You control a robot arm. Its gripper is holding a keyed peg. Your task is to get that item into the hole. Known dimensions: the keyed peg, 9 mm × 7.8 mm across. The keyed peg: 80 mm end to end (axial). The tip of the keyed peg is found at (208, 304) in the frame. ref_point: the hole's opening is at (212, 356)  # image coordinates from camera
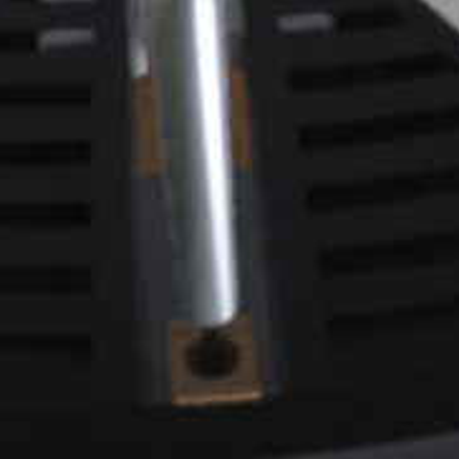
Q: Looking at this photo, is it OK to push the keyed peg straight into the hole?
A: Yes. It's lined up and straight, so slide it straight in.
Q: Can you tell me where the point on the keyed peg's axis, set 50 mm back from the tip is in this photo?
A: (188, 61)
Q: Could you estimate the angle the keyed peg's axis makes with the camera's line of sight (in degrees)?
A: 32°
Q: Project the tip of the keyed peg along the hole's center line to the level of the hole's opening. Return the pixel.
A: (212, 355)
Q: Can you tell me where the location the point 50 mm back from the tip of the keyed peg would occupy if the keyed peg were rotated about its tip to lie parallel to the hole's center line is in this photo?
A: (190, 61)
